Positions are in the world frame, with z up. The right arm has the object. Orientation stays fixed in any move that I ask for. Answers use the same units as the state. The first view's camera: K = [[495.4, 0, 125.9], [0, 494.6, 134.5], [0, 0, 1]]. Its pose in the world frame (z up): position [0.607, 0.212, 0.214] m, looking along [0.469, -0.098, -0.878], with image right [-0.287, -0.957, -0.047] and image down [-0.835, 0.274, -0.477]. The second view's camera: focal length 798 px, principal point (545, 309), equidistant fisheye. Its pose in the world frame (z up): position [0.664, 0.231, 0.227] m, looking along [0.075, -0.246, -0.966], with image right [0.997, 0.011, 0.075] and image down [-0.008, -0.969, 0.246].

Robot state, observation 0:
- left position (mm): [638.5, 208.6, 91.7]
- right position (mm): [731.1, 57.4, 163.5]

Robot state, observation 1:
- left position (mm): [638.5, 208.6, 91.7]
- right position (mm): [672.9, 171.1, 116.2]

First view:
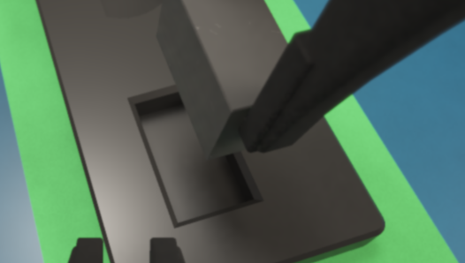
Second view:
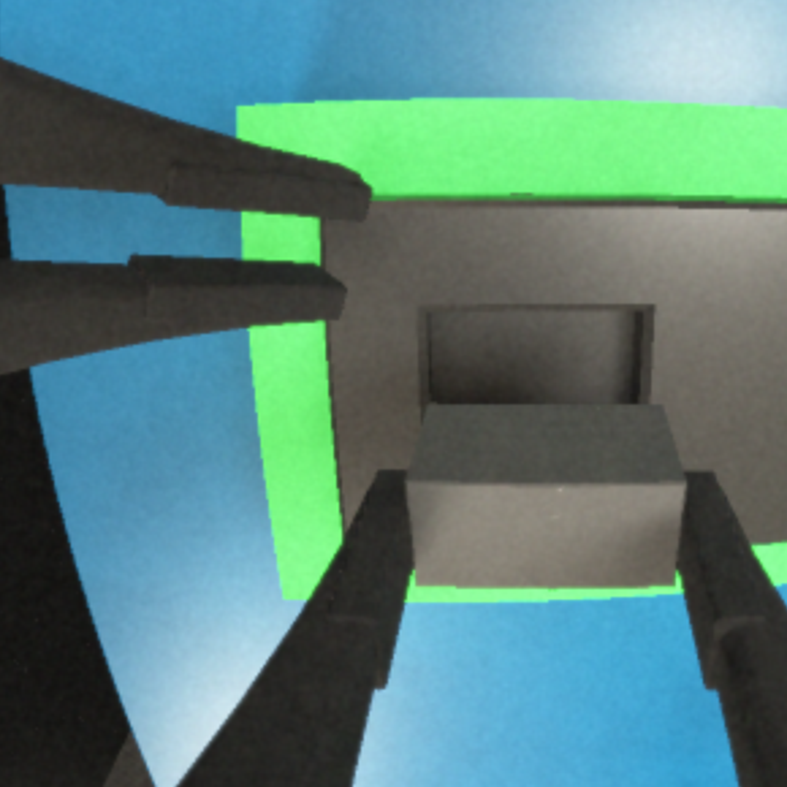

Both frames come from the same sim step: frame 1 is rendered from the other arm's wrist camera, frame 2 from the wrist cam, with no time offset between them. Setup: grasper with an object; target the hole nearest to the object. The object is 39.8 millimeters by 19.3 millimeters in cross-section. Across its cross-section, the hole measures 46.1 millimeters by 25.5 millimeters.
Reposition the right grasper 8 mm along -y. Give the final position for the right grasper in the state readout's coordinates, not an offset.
[672.9, 163.1, 116.2]
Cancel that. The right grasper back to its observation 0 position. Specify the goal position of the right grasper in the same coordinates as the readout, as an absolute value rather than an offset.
[731.1, 57.4, 163.5]
